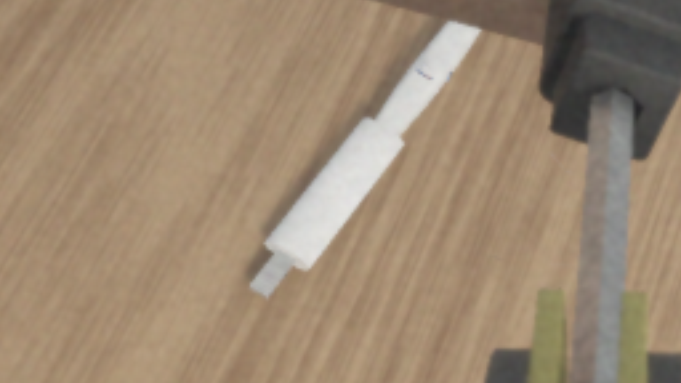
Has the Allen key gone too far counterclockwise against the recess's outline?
Yes
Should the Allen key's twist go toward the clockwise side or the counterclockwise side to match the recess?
clockwise
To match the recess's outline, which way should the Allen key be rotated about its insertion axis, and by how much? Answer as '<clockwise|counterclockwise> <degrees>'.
clockwise 19
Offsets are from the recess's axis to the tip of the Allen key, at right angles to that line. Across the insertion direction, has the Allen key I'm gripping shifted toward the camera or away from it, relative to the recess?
It has shifted toward the camera.
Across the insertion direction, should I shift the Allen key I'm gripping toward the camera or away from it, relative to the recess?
I should shift it away from the camera.
